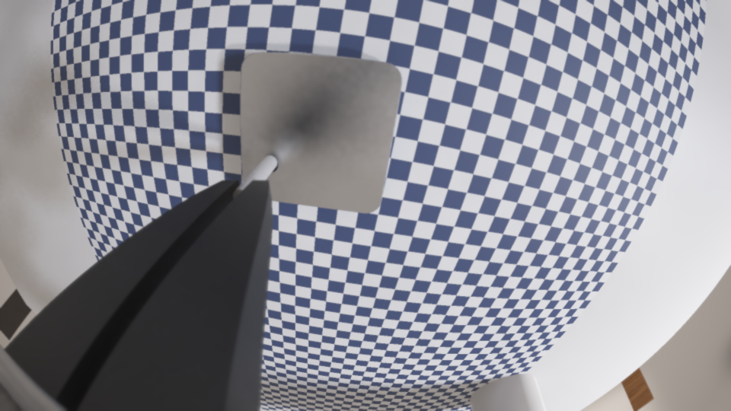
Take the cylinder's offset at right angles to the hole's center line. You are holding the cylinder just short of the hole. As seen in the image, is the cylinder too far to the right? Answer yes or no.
Yes

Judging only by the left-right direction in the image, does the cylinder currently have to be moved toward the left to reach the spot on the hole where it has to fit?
Yes

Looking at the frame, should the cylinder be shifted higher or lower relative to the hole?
Lower
